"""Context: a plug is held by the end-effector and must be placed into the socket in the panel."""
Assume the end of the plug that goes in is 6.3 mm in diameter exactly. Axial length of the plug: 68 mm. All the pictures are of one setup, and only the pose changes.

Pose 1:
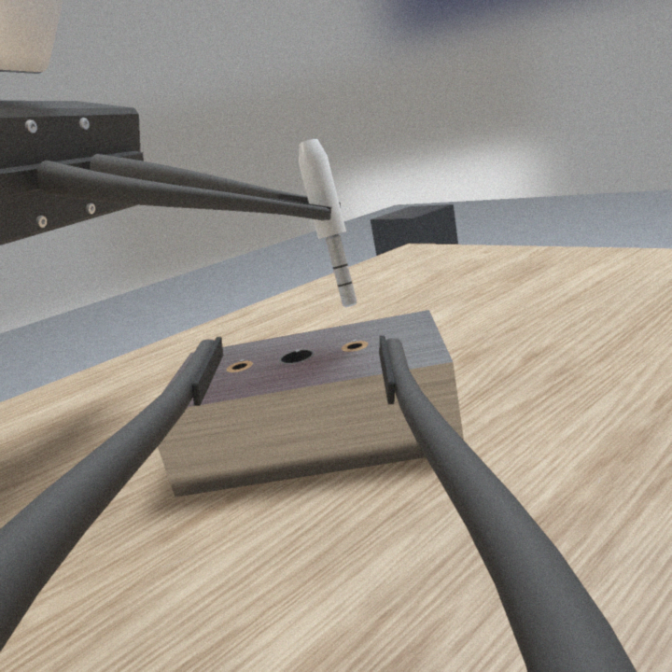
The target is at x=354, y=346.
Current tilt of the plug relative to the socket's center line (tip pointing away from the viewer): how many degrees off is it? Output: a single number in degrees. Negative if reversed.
-10

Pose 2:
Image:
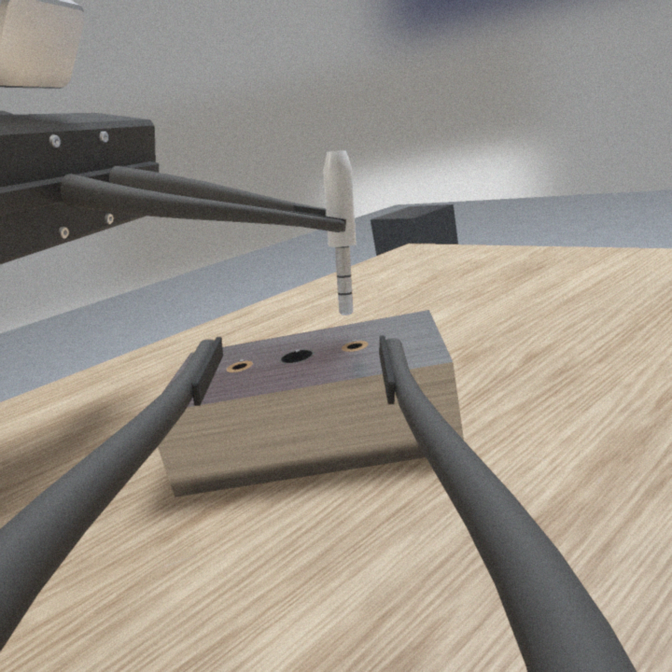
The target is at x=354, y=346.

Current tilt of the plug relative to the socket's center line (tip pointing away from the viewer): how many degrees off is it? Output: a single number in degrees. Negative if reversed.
-4

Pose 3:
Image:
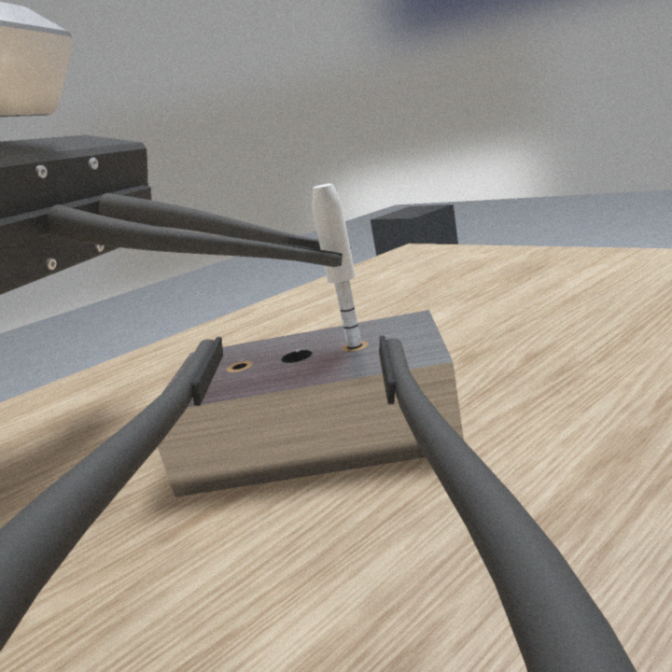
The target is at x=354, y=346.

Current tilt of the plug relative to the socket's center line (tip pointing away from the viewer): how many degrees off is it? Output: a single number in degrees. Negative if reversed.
0

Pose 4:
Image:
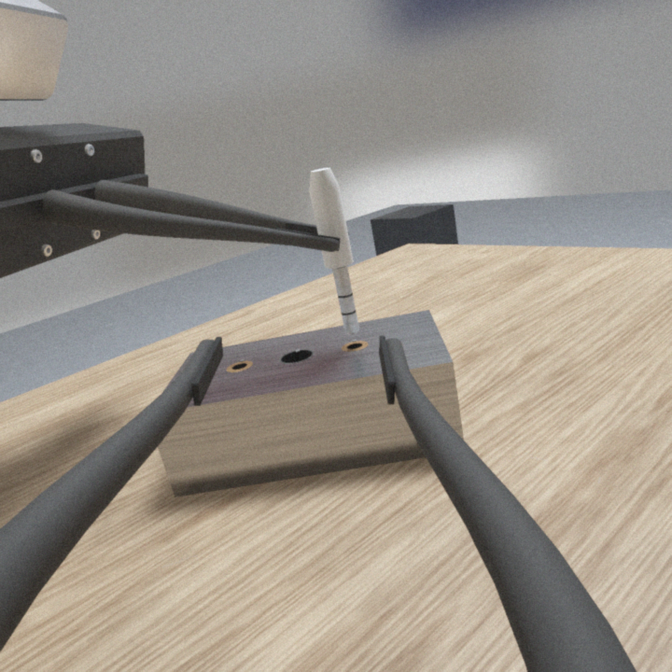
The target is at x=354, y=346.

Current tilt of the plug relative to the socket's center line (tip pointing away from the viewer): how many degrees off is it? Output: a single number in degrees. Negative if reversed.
0
